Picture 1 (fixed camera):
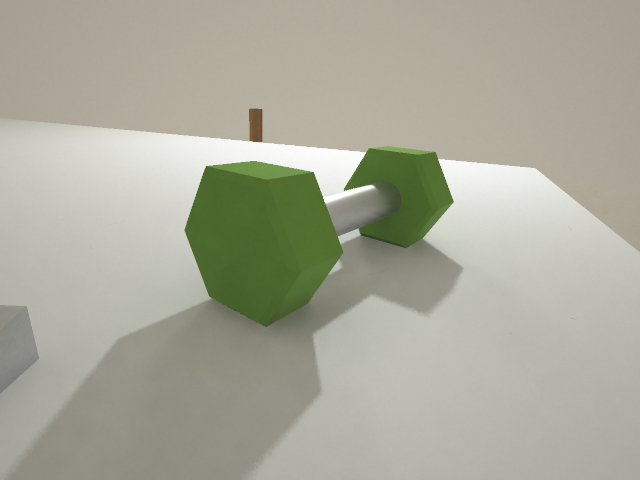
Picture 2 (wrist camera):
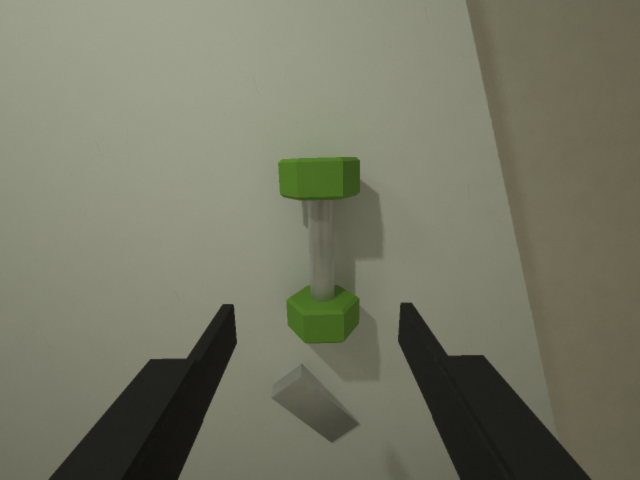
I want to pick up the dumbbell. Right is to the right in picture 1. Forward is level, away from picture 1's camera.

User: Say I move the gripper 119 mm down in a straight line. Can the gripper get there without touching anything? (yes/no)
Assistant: yes
